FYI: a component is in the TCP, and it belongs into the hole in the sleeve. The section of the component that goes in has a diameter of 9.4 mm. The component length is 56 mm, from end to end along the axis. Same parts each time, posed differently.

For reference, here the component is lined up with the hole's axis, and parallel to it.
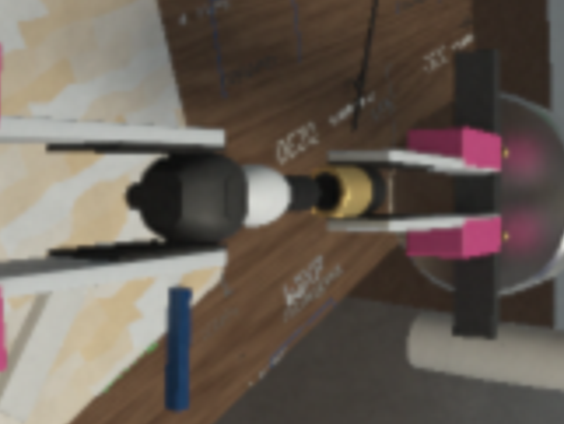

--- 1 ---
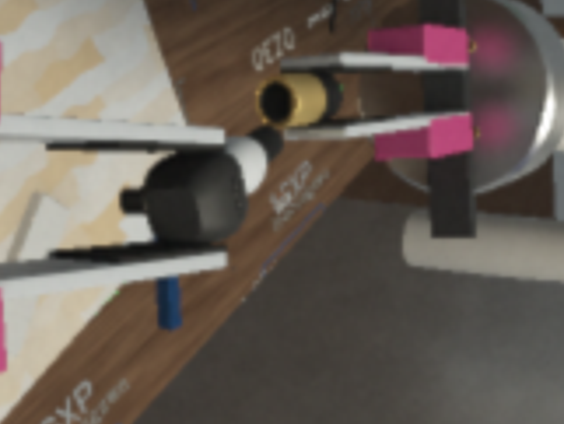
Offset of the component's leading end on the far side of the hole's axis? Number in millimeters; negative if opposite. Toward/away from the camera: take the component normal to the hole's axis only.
3.7

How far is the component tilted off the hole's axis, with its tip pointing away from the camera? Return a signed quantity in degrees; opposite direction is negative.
12.1

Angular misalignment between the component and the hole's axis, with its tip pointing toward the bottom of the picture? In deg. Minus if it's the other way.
-10.7

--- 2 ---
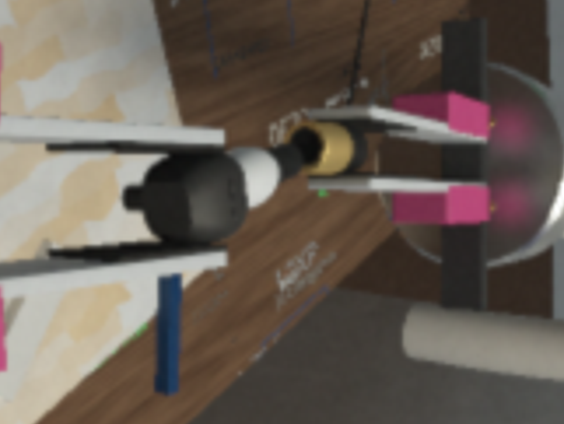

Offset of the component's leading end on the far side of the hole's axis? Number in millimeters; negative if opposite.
1.4

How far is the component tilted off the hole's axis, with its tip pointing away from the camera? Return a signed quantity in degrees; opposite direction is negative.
6.9

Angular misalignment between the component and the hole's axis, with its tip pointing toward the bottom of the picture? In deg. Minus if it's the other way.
-10.8

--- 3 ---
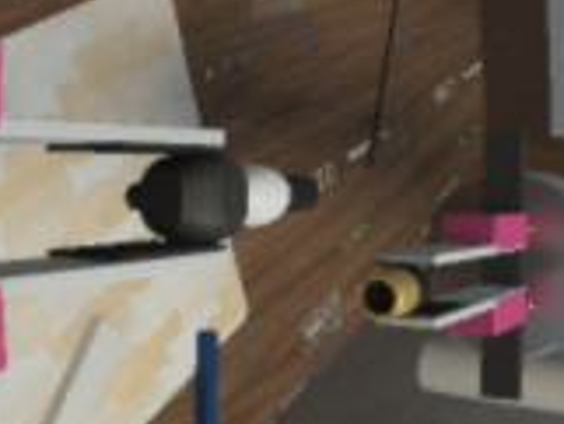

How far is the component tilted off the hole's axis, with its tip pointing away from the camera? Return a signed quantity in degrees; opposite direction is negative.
0.0

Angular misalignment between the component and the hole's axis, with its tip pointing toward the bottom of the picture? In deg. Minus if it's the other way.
0.0

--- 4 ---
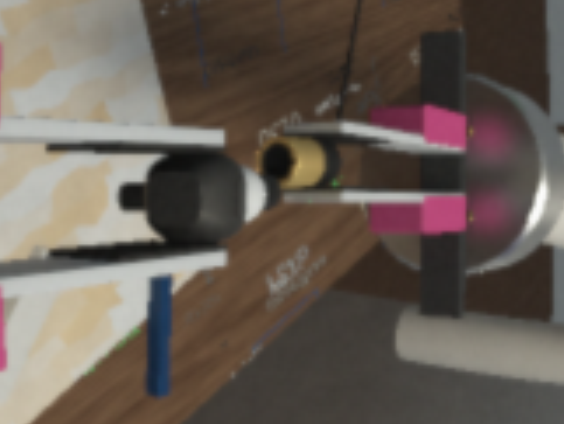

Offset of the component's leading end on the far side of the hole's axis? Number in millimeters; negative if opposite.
-1.6

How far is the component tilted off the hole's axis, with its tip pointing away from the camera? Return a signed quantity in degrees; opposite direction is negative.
15.3

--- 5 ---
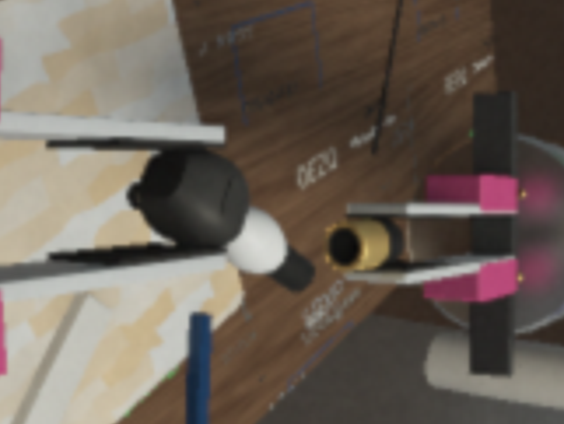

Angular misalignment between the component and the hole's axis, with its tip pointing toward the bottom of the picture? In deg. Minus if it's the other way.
26.8

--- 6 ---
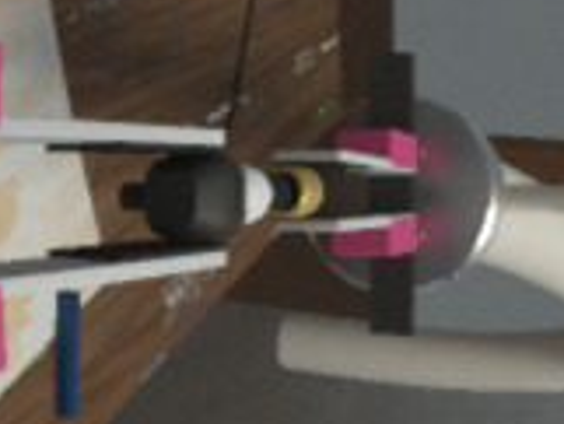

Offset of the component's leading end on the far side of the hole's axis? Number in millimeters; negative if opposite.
-0.2

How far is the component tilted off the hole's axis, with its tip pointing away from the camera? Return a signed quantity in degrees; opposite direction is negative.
0.0

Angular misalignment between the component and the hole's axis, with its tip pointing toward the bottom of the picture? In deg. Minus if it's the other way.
-0.3

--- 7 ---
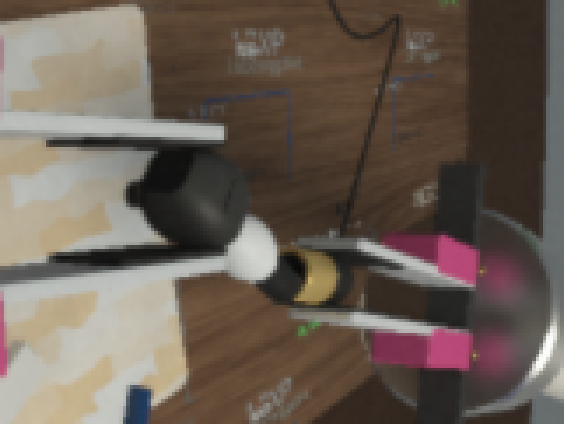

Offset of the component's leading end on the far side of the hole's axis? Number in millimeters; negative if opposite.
-2.3

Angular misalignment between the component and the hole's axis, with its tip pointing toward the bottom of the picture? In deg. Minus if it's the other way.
21.3
